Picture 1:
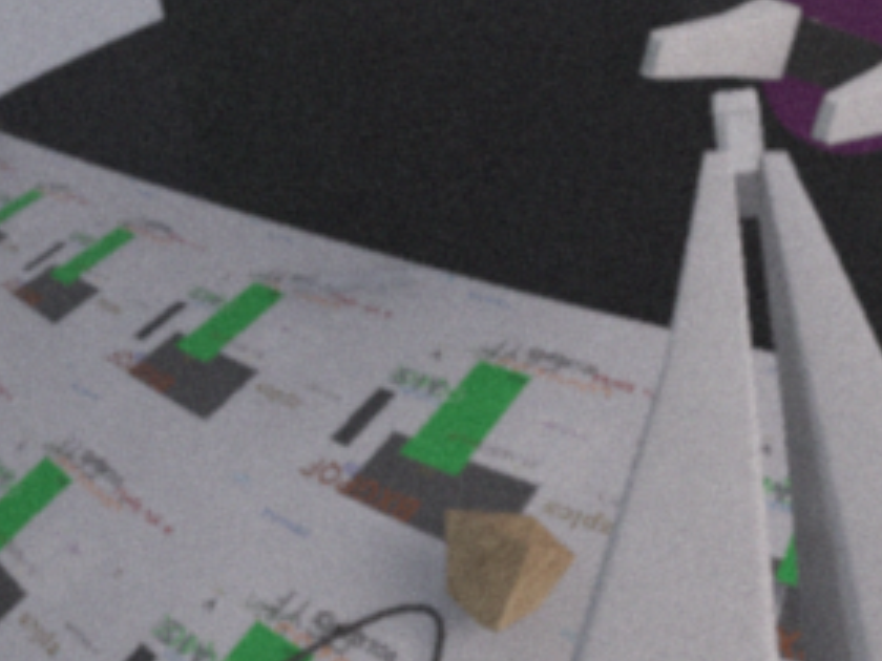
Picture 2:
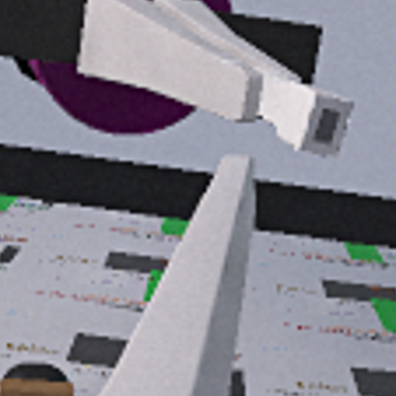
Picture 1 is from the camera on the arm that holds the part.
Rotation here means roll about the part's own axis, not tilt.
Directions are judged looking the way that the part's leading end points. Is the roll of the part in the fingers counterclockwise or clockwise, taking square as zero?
counterclockwise

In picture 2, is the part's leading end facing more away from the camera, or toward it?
toward

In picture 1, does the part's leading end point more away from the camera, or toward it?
away

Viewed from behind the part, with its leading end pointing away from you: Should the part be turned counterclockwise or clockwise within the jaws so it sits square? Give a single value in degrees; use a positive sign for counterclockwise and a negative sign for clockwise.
-7
